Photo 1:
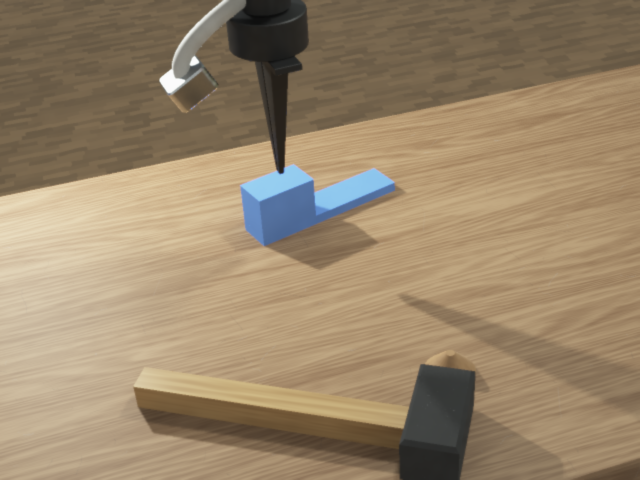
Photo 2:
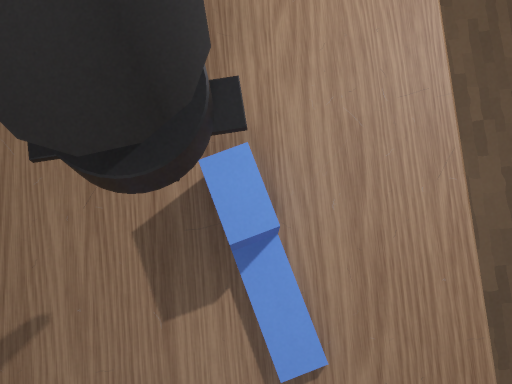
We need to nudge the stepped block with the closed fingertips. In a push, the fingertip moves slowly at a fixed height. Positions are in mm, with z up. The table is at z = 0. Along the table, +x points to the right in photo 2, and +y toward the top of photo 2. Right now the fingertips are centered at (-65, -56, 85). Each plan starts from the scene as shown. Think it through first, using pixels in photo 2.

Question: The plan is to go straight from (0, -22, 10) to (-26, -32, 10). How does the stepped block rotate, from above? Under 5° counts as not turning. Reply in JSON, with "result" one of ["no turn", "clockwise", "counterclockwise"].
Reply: Center of mass: (248, 224)
Path: (277, 154) to (239, 168)
Looking along the push, its line passes 42 mm right of the center of mass.
Pushing on the right turns it counterclockwise.
Answer: {"result": "counterclockwise"}

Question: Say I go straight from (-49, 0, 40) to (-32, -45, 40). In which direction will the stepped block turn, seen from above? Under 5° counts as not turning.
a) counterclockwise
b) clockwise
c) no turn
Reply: Center of mass: (248, 224)
Path: (206, 112) to (230, 175)
The line of the push goes through the center of mass.
That leaves almost no lever to turn it.
Answer: c
